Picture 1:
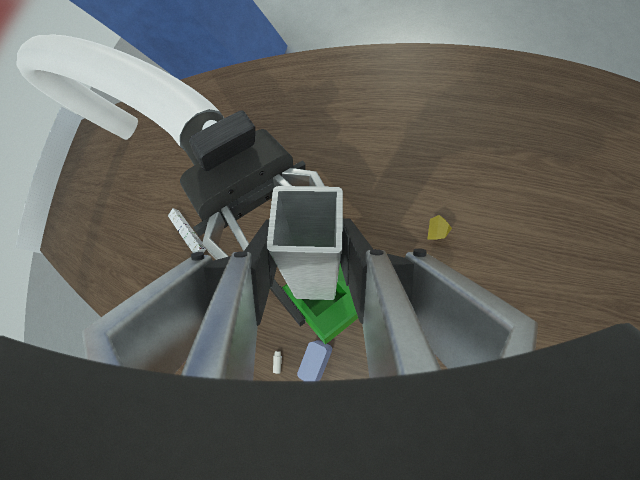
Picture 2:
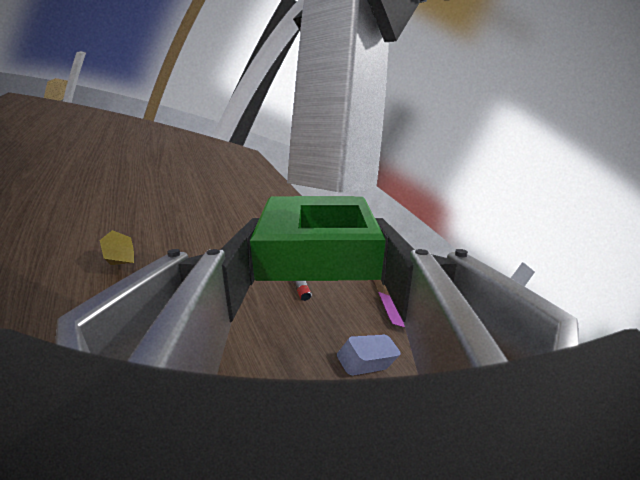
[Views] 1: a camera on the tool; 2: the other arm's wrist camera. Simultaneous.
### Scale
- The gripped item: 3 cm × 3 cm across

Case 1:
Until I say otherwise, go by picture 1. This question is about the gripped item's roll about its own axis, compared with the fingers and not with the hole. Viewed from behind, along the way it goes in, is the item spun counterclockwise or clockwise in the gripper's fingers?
clockwise

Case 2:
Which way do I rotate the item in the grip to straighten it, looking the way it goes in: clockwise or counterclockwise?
counterclockwise

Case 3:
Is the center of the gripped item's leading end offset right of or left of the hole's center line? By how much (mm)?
Left, 2 mm

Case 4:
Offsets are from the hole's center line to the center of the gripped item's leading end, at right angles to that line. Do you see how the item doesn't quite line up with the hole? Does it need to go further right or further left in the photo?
It needs to go further right.

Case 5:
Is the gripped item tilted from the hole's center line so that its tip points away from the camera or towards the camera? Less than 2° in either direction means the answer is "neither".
Away

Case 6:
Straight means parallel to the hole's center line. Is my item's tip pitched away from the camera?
Yes.

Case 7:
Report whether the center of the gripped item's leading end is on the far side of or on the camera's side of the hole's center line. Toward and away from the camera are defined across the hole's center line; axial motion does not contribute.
Far side

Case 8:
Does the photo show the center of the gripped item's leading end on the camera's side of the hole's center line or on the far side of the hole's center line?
Far side
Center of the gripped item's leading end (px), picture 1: x=315, y=279
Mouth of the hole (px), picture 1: x=319, y=291
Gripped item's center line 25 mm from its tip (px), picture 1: x=314, y=271
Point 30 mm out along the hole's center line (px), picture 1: x=317, y=275
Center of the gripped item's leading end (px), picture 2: x=332, y=186
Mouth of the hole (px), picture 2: x=331, y=215
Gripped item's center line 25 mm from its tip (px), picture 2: x=337, y=130
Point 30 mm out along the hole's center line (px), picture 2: x=332, y=153
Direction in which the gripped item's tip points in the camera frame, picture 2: [-0.08, 0.95, 0.29]
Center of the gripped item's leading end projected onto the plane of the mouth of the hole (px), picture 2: x=331, y=218
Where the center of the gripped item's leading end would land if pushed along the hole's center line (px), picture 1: x=316, y=287

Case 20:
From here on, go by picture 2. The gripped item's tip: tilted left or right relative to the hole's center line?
Left

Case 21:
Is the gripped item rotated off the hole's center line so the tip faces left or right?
Left
